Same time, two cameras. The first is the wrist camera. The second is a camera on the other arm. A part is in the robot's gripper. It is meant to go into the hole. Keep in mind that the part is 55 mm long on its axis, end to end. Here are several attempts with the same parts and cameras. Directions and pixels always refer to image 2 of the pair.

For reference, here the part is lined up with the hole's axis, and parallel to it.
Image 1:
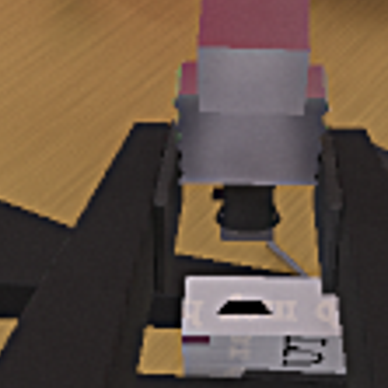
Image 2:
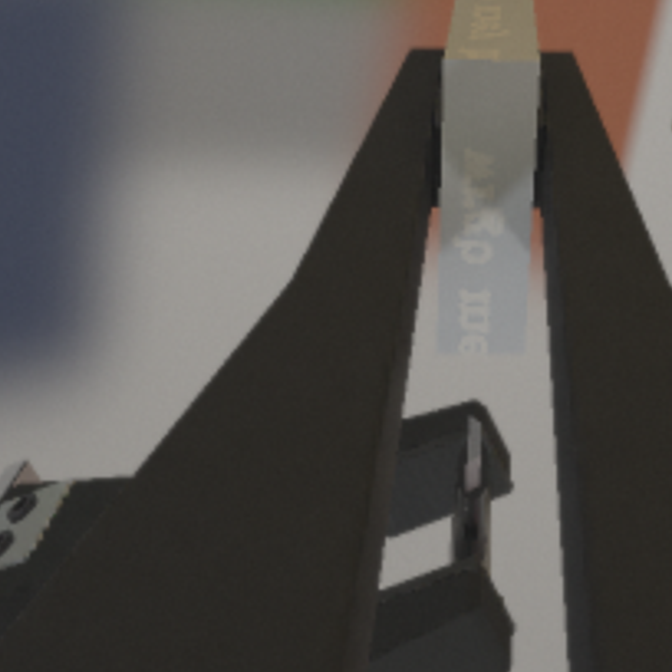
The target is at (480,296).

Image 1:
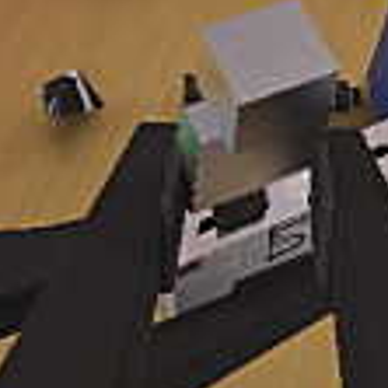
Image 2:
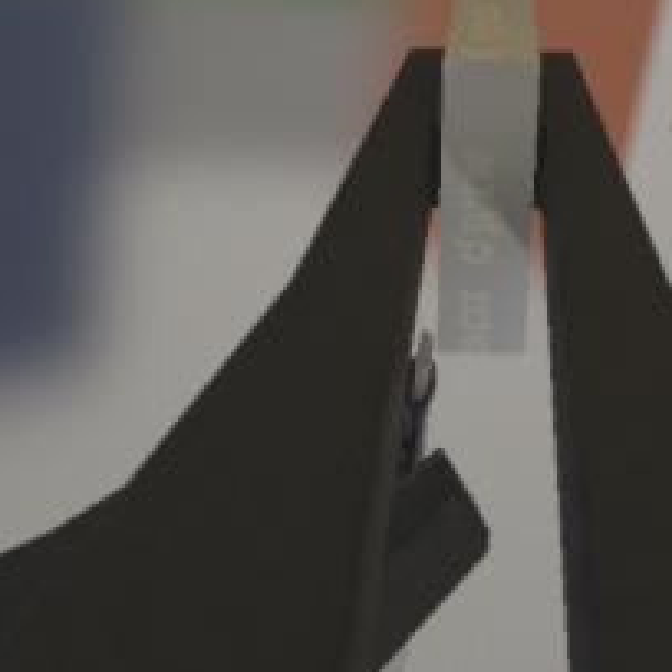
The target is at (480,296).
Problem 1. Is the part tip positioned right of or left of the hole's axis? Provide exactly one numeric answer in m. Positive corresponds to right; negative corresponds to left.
-0.0081
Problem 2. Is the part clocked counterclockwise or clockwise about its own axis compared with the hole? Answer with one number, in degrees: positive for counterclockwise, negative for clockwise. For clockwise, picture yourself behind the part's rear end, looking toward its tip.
-0.9

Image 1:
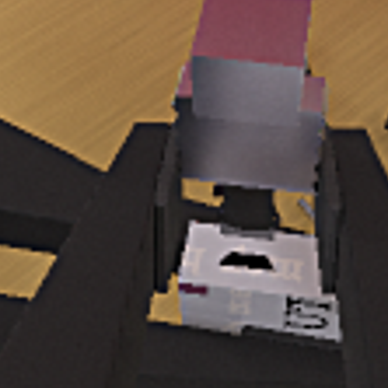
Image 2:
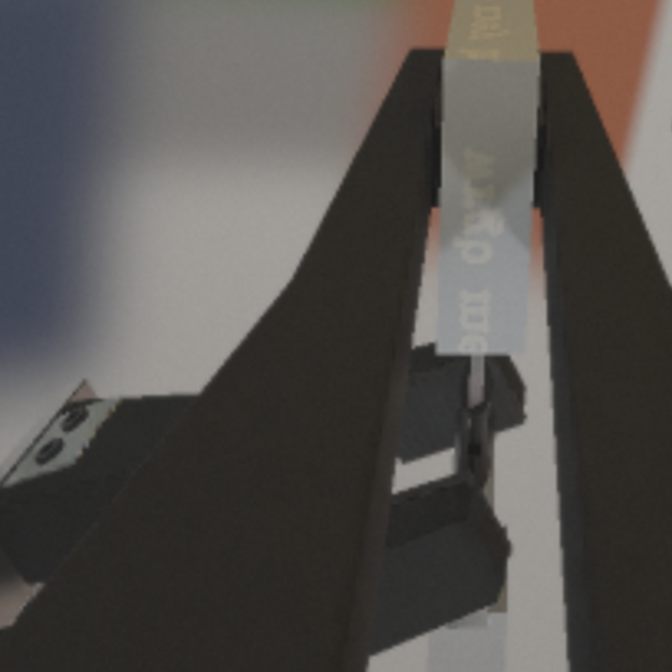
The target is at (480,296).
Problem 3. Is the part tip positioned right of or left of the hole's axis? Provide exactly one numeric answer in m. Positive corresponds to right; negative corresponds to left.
0.0000
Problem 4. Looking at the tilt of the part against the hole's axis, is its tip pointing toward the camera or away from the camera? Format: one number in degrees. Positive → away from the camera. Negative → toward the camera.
0.0
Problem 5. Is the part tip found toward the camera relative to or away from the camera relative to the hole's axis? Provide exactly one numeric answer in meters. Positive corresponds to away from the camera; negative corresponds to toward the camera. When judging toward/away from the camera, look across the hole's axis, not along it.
-0.0001
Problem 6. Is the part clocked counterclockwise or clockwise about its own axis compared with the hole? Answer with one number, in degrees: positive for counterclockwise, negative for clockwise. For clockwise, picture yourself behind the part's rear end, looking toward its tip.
0.0

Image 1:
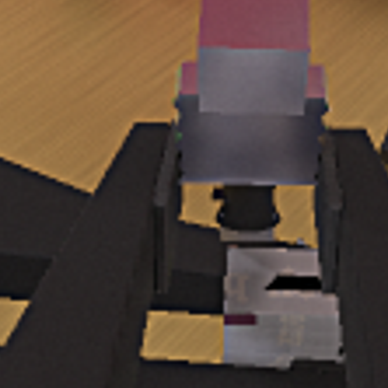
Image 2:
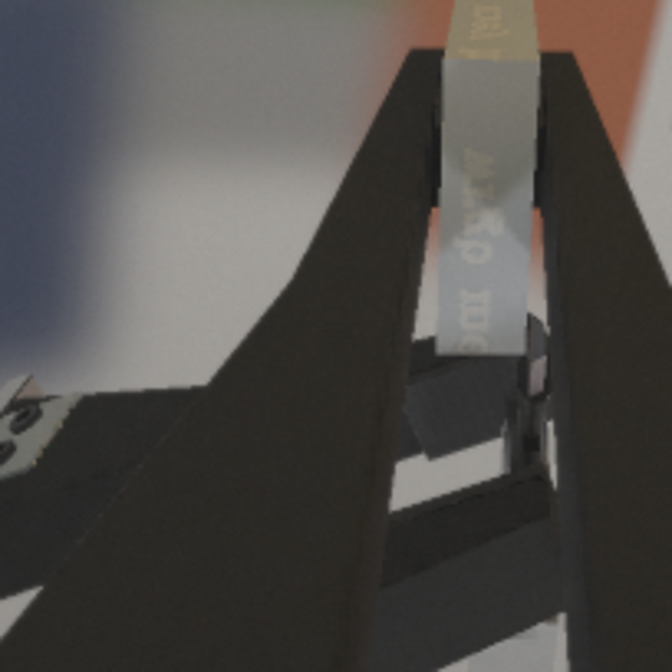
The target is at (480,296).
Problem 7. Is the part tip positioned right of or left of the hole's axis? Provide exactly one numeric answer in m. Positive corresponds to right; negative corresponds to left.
0.0091
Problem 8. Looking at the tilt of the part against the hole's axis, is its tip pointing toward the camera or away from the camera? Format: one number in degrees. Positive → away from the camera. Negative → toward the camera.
0.5
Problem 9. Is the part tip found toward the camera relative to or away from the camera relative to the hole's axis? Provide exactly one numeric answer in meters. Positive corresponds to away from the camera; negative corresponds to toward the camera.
-0.0086
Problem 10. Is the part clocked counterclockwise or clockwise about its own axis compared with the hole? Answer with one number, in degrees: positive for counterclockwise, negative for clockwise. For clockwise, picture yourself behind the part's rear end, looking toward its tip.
1.0
